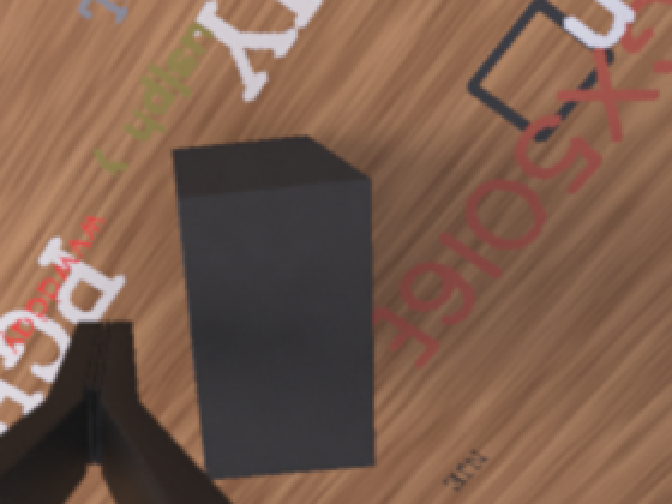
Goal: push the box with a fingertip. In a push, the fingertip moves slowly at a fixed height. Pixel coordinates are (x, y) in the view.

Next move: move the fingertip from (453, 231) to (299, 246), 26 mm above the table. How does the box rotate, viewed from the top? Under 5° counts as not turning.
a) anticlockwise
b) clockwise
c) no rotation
a
